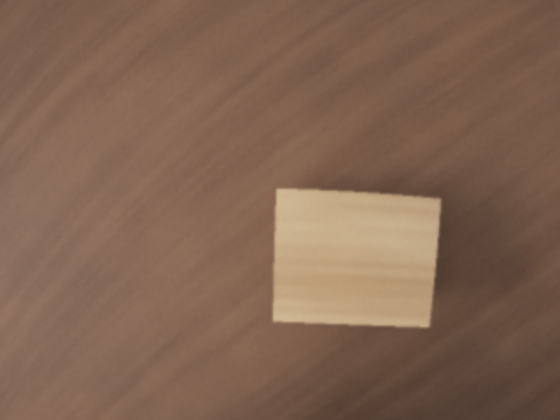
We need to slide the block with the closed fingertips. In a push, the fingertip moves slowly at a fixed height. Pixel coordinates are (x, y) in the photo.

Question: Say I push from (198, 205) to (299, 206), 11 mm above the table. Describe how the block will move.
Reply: It slides, and turns clockwise by about 15° (seen from above).
